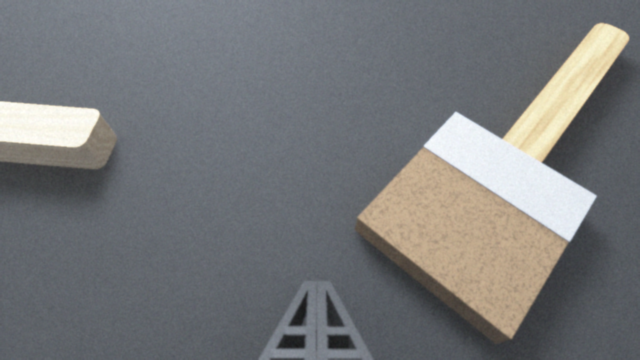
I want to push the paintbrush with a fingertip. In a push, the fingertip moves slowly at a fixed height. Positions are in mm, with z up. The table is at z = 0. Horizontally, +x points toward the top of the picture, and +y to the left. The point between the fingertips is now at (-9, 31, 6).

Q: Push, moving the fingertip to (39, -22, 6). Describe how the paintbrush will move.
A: It slides, and turns clockwise by about 5° (seen from above).

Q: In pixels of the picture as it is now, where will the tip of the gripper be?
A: (439, 176)
